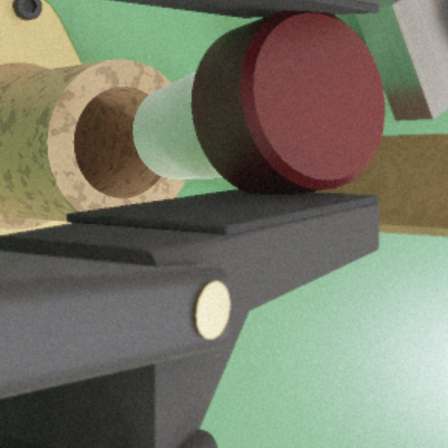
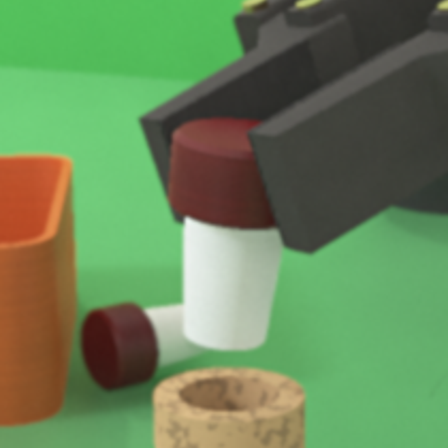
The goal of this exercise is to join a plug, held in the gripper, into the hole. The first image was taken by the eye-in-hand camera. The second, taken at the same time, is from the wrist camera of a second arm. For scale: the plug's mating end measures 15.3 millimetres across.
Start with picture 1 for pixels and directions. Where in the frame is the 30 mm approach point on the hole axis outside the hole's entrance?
(253, 138)

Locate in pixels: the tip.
(174, 133)

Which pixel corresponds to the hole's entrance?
(124, 142)

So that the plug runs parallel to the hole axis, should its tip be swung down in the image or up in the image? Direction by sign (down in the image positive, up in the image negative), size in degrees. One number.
-6.4

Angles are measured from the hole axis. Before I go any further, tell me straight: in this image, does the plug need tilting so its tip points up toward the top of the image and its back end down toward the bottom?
Yes

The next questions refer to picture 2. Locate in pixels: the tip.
(224, 334)

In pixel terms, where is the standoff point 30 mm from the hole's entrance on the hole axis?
(226, 212)

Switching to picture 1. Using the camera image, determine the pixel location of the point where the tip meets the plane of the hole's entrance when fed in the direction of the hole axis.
(133, 134)

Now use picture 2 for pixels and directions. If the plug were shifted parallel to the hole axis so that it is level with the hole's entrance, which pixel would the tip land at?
(225, 397)

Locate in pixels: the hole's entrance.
(229, 393)

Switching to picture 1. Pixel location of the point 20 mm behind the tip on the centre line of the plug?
(258, 111)

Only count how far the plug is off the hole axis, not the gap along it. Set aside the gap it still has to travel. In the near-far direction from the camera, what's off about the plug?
It's too far from the camera.

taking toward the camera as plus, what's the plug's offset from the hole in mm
-1 mm

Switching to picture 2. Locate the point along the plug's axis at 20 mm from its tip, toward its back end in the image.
(236, 213)

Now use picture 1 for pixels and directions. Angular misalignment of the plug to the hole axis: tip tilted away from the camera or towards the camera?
away
